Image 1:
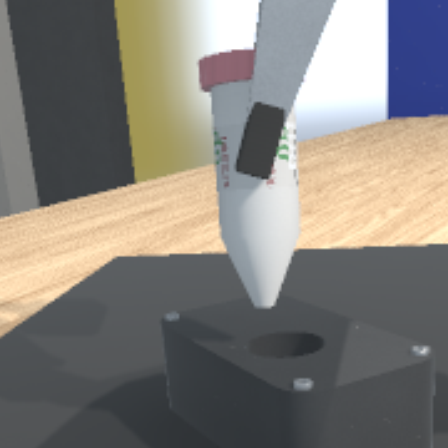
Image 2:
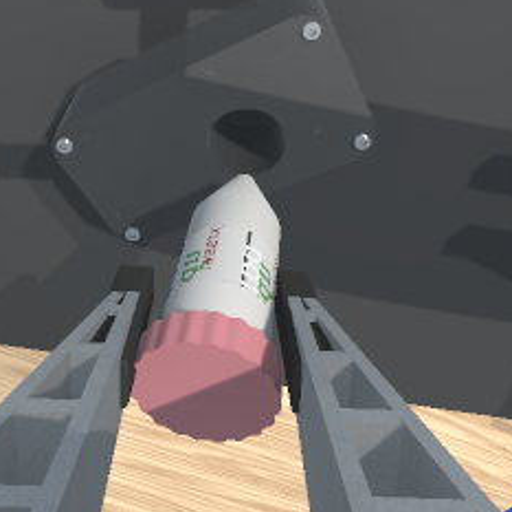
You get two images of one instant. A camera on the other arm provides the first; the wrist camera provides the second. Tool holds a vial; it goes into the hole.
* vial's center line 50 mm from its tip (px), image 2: (217, 320)
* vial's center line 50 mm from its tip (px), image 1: (254, 125)
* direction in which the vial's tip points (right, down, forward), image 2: [0.14, -0.50, 0.86]
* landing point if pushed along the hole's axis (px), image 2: (243, 158)
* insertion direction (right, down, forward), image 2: [0.01, -0.51, 0.86]
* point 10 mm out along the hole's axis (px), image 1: (283, 311)
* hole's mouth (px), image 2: (246, 143)
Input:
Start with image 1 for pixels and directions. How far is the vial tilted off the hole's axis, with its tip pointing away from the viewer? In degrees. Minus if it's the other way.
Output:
-7
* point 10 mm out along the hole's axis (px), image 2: (247, 162)
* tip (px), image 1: (264, 306)
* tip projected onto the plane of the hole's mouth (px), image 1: (266, 344)
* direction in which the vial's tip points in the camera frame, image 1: [0.07, 0.97, 0.23]
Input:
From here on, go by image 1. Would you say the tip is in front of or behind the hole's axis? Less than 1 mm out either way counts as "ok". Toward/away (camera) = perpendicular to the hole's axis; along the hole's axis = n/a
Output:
ok
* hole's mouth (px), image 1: (285, 344)
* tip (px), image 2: (244, 182)
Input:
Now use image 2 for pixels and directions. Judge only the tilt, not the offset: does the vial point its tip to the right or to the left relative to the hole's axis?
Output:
right
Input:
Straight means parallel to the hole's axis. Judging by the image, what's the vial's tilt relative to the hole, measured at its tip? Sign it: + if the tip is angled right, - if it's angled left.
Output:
7°
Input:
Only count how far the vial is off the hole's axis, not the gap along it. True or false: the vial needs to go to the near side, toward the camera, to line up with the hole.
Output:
True
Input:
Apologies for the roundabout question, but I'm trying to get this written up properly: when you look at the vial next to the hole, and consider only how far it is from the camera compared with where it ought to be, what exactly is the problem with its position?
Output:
It's too far from the camera
